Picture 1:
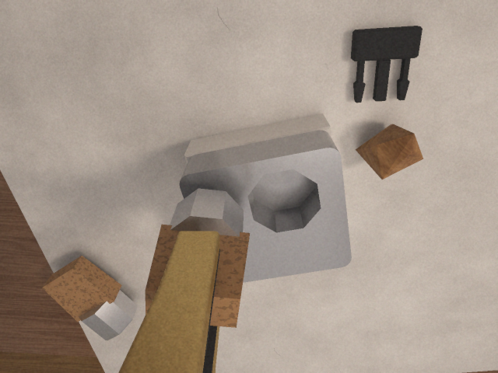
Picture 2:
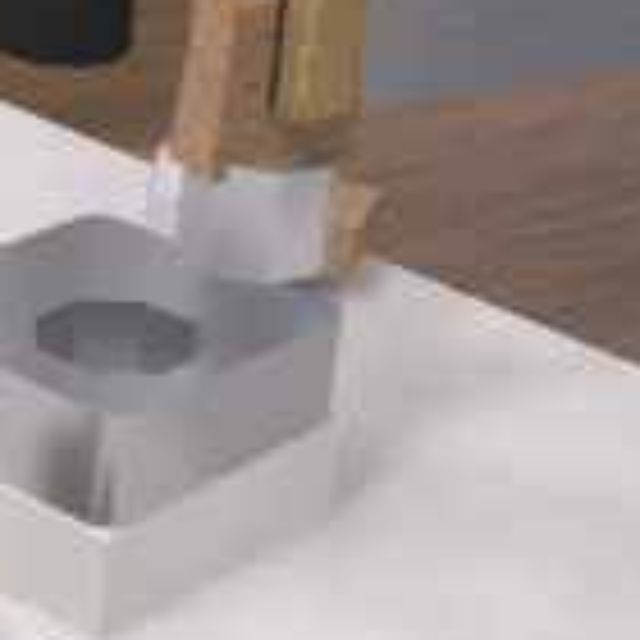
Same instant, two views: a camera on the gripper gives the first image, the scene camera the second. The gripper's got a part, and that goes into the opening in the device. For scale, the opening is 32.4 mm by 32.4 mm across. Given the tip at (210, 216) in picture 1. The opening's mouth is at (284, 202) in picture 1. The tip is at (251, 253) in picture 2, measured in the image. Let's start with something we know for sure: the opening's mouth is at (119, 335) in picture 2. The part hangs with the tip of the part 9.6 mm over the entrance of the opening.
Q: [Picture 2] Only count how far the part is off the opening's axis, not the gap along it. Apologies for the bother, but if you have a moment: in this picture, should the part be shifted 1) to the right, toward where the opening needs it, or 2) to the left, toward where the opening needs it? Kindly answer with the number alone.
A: 2
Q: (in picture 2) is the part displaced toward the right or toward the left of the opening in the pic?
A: toward the right
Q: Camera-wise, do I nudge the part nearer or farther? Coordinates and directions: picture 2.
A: nearer
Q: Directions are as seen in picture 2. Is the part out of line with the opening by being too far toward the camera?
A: No
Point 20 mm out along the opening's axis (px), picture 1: (288, 226)
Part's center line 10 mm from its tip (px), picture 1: (207, 229)
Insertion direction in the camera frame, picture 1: [0.02, -0.47, 0.88]
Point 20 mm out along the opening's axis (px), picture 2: (128, 239)
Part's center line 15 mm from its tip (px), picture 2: (259, 183)
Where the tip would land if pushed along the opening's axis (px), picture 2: (245, 298)
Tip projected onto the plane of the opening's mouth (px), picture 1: (212, 205)
